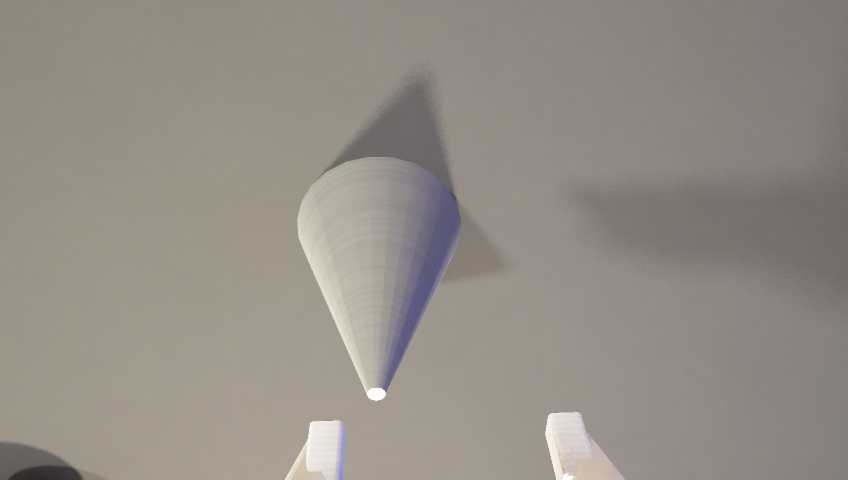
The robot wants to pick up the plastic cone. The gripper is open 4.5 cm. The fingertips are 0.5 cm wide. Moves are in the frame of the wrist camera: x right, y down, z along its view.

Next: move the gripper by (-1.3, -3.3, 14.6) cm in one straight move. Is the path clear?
No.
